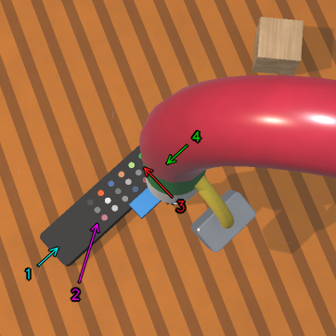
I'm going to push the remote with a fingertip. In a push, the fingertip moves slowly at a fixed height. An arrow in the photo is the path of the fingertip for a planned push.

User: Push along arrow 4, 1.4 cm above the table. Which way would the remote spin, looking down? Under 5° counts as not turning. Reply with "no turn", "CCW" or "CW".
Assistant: no turn
